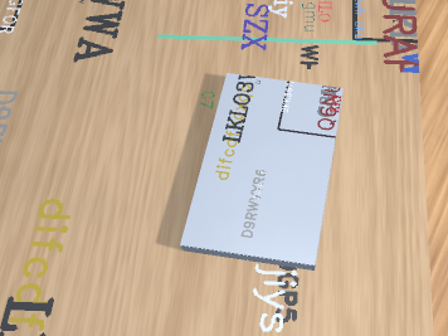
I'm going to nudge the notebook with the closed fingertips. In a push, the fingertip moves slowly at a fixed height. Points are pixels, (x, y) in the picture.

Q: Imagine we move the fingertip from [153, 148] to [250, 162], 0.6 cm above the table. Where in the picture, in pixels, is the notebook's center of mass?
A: [267, 165]

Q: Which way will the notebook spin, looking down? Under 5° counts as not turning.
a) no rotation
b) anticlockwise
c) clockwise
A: a
